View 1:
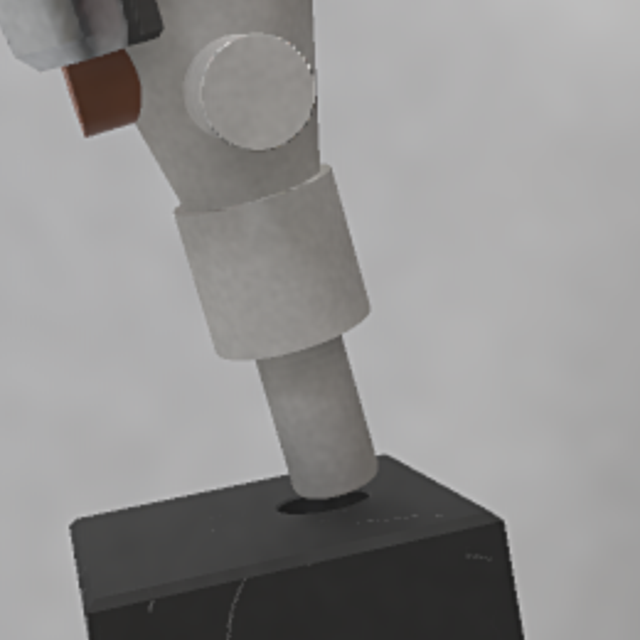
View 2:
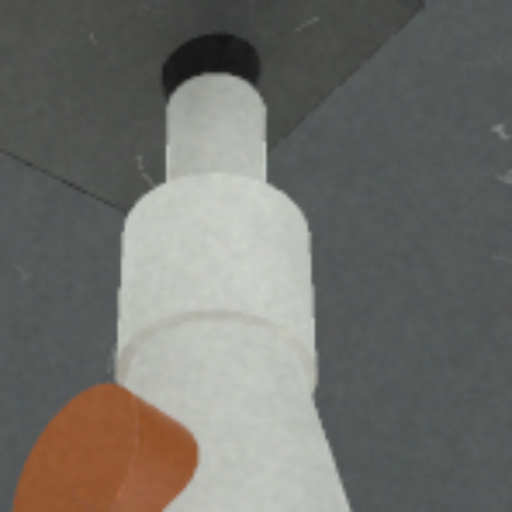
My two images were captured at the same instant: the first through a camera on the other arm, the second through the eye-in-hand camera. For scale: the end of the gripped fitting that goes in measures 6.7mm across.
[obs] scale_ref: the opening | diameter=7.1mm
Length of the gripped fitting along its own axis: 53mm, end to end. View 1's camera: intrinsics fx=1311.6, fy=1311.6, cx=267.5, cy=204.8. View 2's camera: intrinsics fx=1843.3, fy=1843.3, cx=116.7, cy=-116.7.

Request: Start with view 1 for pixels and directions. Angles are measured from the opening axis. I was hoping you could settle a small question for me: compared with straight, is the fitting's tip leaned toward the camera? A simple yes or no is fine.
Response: No

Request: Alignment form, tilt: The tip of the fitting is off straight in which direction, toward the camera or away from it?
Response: The tip is off straight by 10° away from the camera.

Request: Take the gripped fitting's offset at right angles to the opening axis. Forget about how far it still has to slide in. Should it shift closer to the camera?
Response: No

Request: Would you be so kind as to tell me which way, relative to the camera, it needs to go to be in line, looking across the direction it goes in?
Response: Away from the camera

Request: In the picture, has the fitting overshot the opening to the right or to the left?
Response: It has overshot to the right.

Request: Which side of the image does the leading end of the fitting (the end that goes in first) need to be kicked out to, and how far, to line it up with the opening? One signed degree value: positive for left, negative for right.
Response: 6°

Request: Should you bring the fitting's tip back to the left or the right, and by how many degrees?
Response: The left, 6°

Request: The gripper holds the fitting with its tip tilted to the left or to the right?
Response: The tip is tilted to the right.
